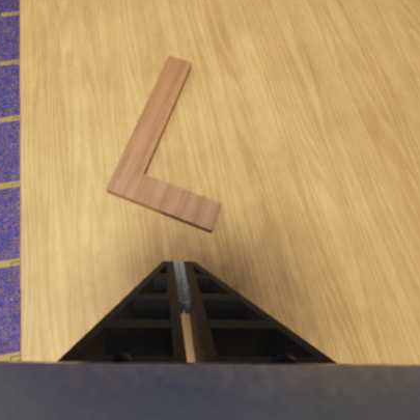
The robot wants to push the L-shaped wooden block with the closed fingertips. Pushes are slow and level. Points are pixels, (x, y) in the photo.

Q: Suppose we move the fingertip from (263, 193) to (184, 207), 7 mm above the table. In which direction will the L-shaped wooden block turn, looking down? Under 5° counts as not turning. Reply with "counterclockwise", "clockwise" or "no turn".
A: clockwise
